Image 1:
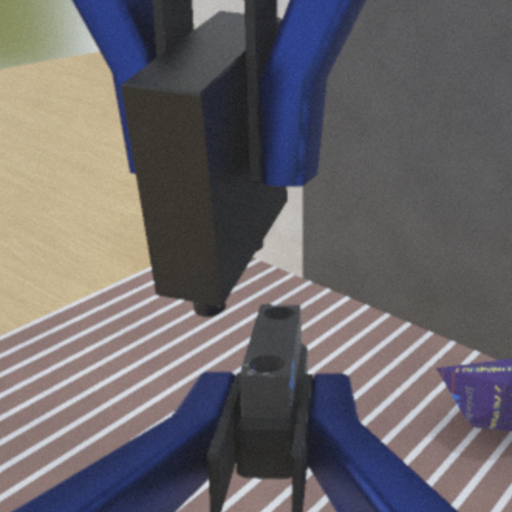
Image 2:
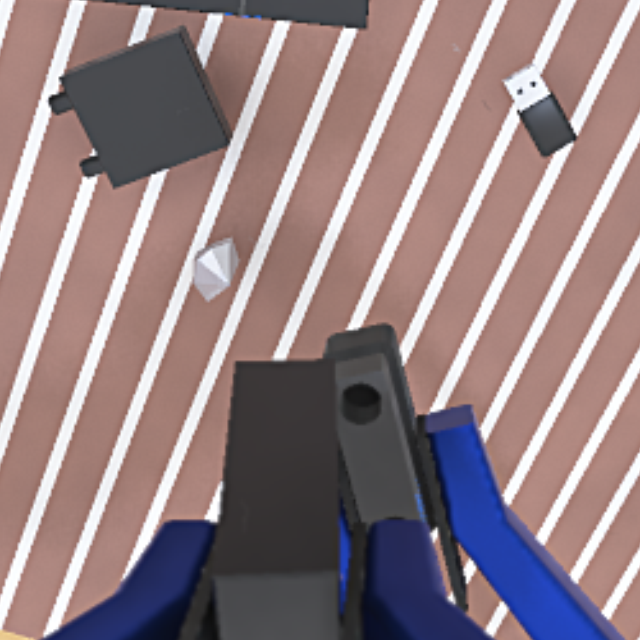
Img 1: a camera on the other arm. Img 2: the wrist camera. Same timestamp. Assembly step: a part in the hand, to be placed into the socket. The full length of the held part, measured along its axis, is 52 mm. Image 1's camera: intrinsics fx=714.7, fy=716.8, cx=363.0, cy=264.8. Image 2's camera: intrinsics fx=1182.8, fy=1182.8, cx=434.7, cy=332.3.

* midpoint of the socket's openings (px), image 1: [273, 336]
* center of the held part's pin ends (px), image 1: [230, 276]
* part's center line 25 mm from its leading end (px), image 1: [222, 177]
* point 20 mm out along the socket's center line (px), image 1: [271, 247]
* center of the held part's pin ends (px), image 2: [292, 442]
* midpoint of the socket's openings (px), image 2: [378, 471]
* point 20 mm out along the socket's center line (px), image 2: [374, 524]
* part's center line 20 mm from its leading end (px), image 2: [290, 528]
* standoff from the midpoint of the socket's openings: 9.1 mm
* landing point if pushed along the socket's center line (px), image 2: [298, 421]
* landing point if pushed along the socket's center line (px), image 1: [232, 313]

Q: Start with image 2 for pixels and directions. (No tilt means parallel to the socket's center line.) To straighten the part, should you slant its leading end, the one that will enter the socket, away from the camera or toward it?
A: away

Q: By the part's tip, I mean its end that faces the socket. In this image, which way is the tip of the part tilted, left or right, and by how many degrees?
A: Left, 7 degrees

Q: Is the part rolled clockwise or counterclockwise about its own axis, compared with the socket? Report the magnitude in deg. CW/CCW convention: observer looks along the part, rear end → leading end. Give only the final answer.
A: 13° clockwise

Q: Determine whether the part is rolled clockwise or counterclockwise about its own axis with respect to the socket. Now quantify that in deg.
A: 13° clockwise

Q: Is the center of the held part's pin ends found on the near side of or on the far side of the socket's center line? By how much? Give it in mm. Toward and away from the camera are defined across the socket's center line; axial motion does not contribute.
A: 6.3 mm to the near side

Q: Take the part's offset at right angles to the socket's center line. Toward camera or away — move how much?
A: 6.3 mm away from the camera.

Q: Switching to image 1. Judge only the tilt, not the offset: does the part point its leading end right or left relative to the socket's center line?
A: right
